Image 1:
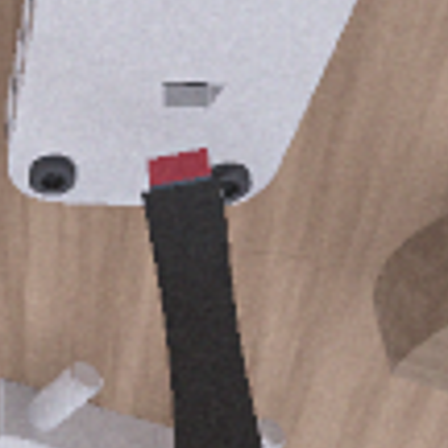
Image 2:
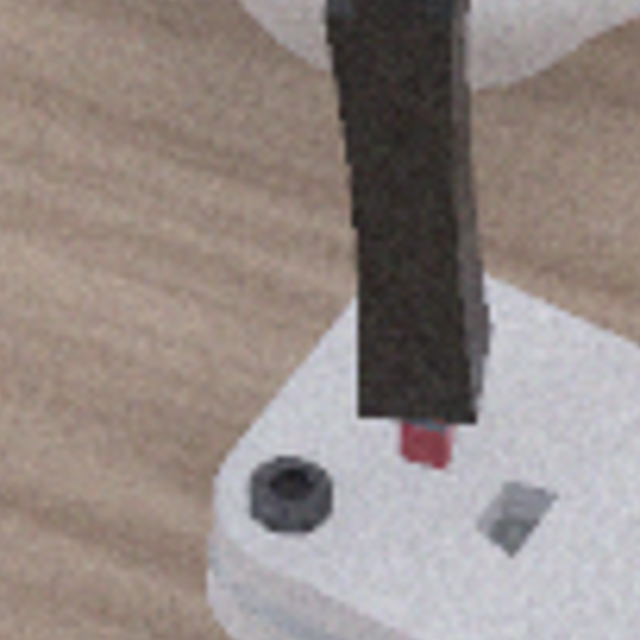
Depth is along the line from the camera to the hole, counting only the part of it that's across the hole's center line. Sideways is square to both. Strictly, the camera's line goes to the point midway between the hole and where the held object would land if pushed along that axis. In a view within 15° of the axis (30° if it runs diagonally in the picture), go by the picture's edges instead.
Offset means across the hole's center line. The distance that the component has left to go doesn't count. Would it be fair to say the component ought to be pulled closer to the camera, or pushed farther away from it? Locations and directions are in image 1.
pulled
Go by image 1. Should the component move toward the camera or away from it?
toward
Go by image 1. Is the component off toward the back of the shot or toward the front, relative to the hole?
Toward the back
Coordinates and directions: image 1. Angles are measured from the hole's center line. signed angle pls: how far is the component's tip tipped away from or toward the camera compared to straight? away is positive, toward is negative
-8.6°
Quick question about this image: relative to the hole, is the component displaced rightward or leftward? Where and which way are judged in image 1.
It's displaced leftward.
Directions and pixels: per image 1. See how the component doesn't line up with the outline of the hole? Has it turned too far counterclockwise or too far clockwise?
counterclockwise
